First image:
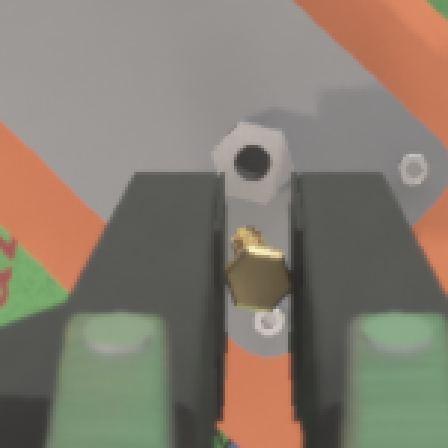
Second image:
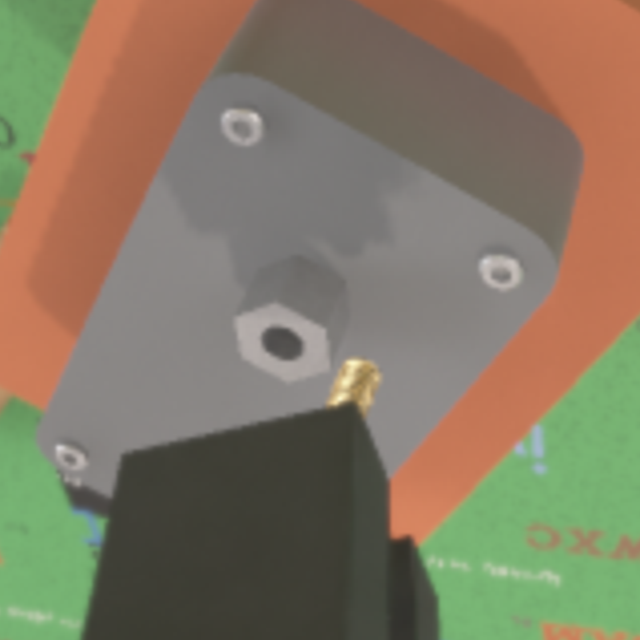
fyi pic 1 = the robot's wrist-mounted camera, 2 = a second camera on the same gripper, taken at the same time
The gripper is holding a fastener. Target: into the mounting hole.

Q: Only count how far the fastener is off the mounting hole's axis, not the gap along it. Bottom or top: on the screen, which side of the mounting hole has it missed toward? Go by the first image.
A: bottom
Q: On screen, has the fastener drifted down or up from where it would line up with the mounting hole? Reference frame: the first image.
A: Down
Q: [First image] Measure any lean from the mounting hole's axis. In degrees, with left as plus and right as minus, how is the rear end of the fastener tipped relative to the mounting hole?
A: -3°
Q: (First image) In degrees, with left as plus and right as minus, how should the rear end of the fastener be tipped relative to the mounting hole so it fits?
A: +3°
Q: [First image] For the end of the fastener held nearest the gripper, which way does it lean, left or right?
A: right
